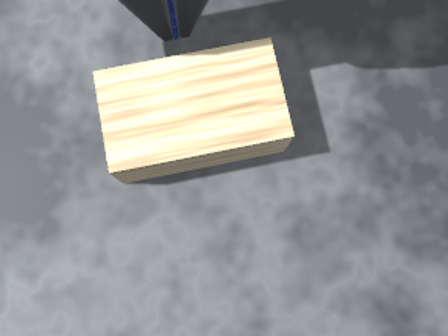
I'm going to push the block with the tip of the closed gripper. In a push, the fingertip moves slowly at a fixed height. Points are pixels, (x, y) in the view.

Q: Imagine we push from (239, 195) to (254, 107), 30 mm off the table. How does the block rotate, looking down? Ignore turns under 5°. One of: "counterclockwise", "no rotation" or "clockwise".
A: counterclockwise
